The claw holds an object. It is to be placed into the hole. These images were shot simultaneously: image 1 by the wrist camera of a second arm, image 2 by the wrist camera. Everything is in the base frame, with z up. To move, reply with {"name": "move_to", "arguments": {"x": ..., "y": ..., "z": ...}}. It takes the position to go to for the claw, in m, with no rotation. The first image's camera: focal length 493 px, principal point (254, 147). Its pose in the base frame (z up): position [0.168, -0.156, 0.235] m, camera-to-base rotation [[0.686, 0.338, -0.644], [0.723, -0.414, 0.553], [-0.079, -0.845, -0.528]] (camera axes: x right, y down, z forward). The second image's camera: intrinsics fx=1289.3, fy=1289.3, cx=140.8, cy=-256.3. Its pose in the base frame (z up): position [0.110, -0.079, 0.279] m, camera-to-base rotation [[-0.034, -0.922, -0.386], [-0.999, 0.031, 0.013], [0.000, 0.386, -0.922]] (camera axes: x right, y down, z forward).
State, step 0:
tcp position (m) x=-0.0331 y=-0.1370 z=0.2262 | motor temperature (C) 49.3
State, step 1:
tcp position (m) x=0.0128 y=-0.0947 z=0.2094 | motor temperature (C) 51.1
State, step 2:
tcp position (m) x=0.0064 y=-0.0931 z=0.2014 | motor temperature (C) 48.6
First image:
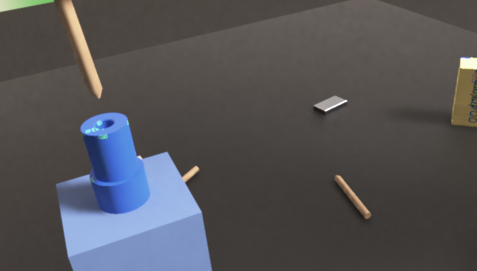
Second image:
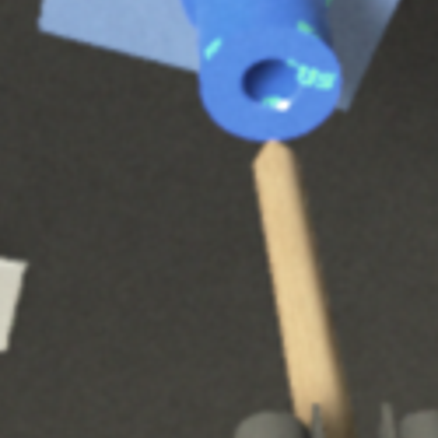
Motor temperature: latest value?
48.6 C

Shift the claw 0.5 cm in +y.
{"name": "move_to", "arguments": {"x": 0.0064, "y": -0.0881, "z": 0.2014}}

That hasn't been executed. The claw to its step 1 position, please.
{"name": "move_to", "arguments": {"x": 0.0128, "y": -0.0947, "z": 0.2094}}
